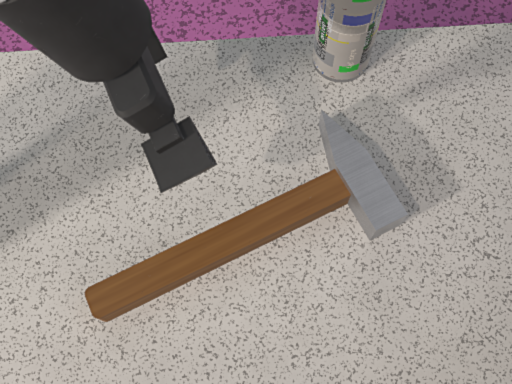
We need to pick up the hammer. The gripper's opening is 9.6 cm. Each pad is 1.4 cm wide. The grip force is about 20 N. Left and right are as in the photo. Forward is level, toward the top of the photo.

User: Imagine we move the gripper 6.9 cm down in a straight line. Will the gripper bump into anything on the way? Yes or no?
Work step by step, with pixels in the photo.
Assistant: Path of the gripper's tip: (182, 111) to (195, 151)
Height above the table: 8.1 cm to 1.2 cm
Nothing is in the way.
Answer: No
